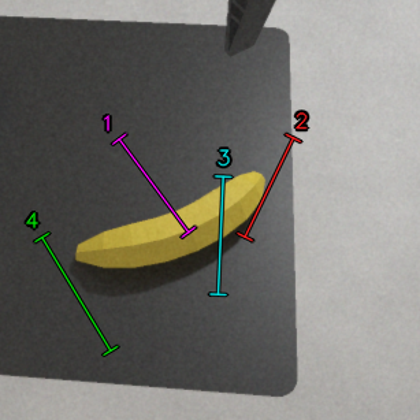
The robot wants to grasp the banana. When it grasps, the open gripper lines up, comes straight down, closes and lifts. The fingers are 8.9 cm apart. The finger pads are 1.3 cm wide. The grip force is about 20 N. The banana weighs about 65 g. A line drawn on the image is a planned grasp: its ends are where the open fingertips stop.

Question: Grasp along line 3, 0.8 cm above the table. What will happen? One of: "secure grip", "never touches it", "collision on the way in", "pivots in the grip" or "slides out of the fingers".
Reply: secure grip
